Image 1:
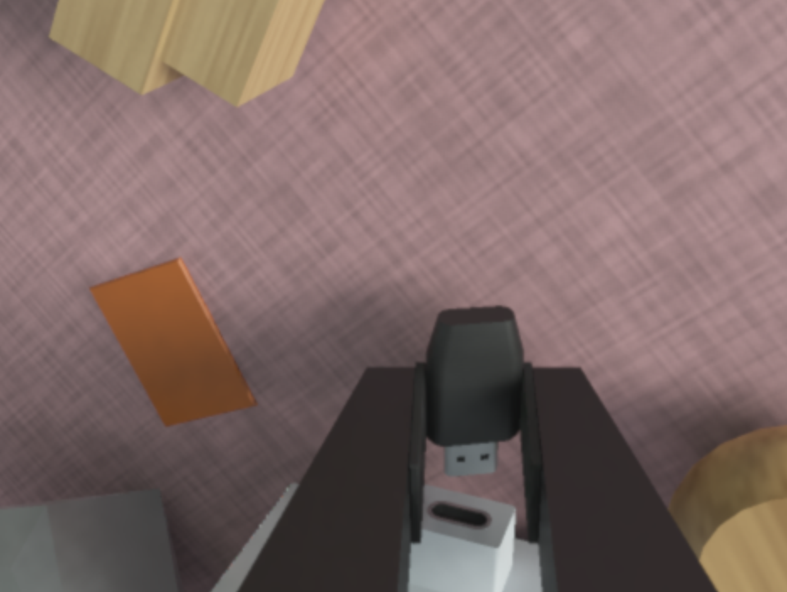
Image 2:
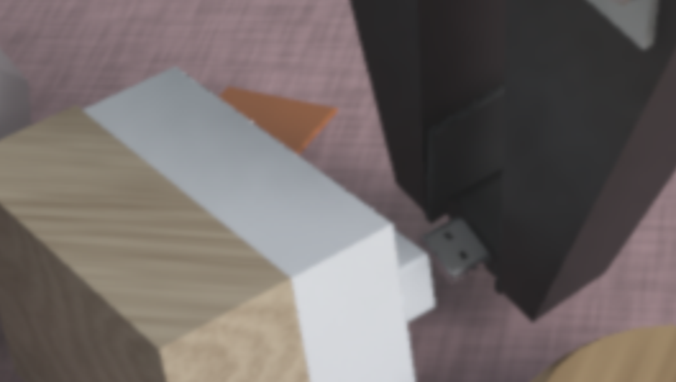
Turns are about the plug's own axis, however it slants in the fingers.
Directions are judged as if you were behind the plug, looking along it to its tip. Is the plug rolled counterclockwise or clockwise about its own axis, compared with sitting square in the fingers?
counterclockwise
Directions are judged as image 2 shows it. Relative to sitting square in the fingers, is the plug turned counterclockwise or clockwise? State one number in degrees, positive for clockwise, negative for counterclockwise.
10
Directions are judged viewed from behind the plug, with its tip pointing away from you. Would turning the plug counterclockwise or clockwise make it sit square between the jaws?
clockwise
